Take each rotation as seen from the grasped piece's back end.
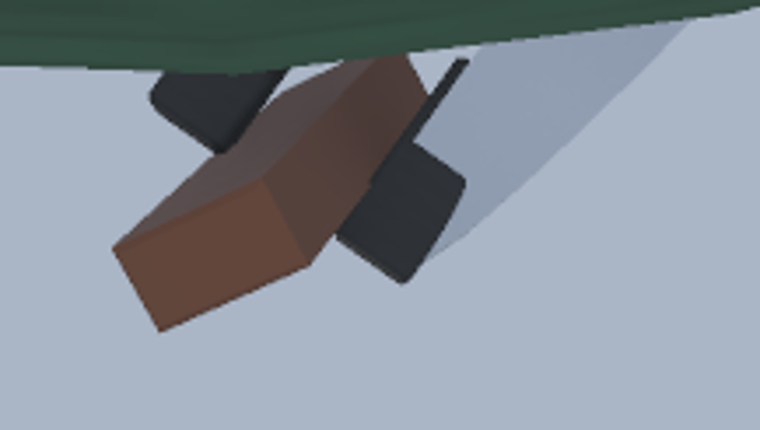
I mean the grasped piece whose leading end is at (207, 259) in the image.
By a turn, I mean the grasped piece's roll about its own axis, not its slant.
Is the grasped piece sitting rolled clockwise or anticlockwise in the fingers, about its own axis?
Anticlockwise
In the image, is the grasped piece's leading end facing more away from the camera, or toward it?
Toward
